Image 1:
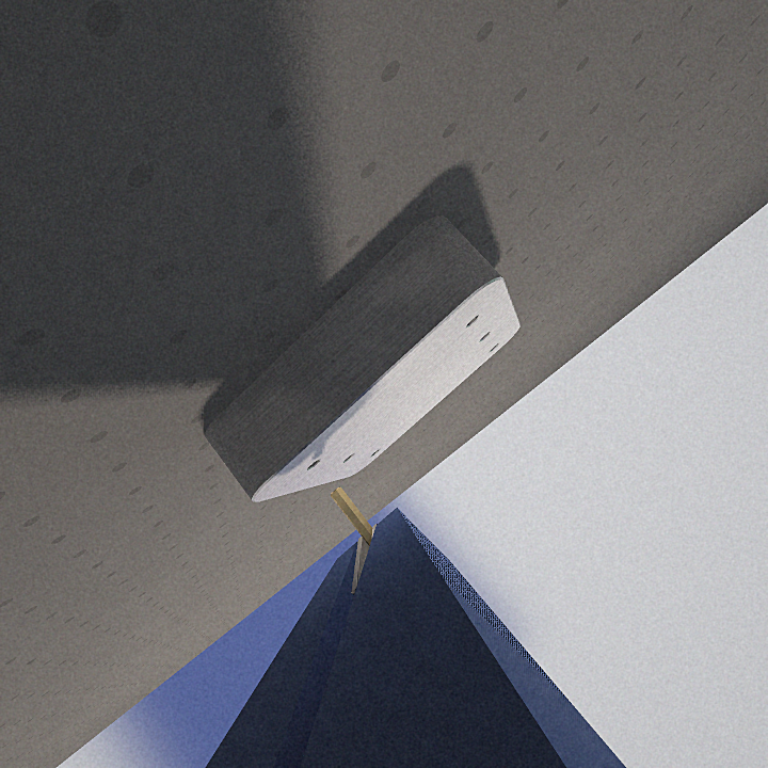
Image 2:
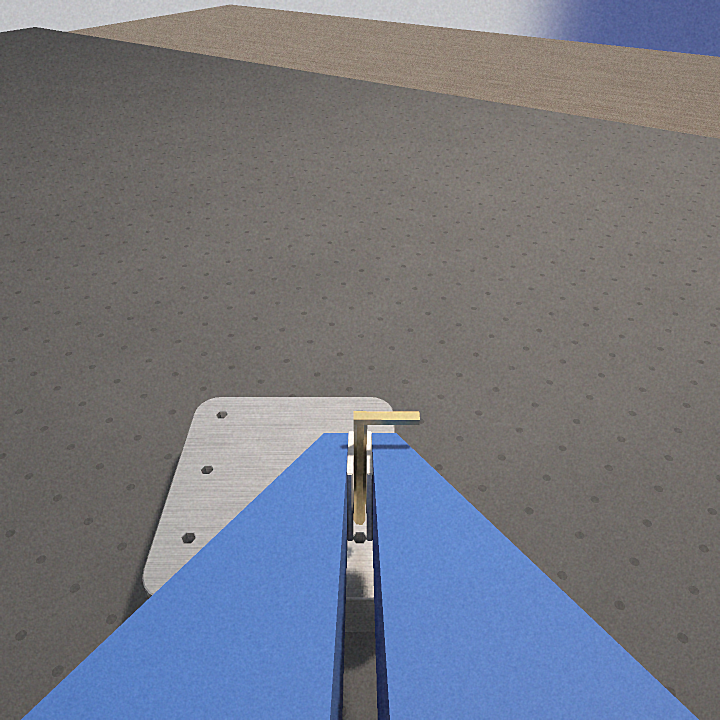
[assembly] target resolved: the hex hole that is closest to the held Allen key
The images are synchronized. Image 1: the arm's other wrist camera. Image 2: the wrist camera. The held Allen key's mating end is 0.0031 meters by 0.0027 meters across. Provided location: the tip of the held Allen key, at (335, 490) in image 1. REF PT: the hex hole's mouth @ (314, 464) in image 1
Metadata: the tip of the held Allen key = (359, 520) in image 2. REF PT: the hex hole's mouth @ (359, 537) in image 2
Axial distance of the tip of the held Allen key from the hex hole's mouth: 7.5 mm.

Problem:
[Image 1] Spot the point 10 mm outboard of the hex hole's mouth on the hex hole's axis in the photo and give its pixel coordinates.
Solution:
(341, 499)
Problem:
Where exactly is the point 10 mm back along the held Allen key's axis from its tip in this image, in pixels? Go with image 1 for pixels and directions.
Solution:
(363, 527)
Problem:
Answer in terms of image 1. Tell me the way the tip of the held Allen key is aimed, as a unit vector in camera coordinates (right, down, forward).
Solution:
[-0.63, -0.75, 0.21]
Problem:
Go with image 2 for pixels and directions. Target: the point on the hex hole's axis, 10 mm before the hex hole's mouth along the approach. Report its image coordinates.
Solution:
(359, 515)
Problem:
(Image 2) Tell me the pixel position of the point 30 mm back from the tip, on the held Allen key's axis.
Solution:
(360, 441)
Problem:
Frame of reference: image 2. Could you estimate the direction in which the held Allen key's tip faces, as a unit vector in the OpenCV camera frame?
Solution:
[-0.01, 0.79, 0.62]
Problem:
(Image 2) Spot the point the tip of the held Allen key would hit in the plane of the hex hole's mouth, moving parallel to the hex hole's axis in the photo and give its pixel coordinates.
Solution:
(359, 537)
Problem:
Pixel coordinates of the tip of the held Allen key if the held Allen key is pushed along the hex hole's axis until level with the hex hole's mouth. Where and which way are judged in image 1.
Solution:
(314, 464)
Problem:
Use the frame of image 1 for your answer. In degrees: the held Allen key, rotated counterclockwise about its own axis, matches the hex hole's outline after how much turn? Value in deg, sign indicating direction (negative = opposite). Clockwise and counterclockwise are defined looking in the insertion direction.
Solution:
0
